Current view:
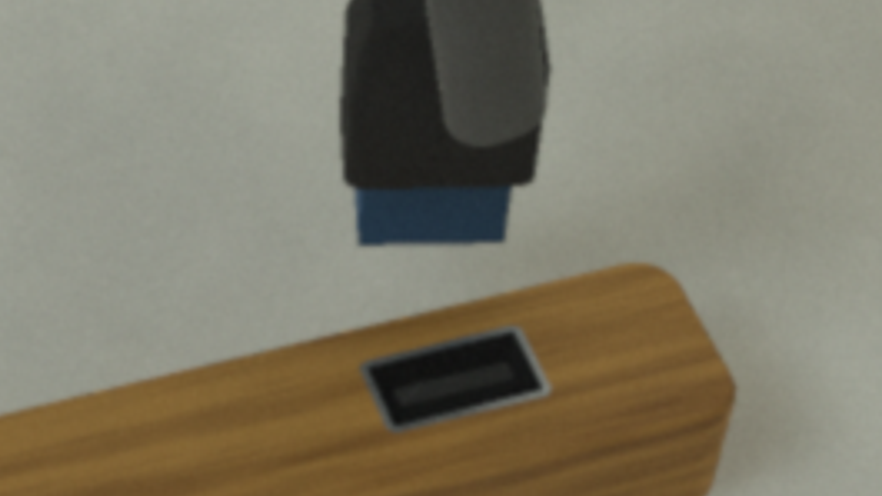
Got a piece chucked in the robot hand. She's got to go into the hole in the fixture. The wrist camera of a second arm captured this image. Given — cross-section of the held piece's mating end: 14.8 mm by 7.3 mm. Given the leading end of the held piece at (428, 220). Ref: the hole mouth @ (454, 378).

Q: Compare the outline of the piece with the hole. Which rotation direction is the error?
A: Clockwise

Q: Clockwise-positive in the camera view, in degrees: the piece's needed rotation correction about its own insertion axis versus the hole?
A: -16°

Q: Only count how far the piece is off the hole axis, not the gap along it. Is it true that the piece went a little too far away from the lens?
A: Yes

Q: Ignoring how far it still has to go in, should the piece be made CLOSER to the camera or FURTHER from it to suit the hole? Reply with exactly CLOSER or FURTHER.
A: CLOSER

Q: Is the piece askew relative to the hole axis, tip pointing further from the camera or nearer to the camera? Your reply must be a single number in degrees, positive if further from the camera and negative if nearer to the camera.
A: 0

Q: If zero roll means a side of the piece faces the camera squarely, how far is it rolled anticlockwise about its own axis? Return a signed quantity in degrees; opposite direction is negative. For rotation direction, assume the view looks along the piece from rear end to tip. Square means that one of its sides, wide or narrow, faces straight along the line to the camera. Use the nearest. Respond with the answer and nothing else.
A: 8

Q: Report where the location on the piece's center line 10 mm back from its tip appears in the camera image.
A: (435, 149)

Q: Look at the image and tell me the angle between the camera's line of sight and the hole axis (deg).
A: 40°

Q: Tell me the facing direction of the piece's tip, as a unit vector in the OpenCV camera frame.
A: [0.03, 0.58, 0.81]

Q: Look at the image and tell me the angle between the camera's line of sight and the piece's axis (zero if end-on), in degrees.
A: 44°

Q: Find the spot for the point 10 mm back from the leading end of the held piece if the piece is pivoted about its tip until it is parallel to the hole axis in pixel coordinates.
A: (435, 149)

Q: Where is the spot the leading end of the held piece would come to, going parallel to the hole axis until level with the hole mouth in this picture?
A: (427, 233)
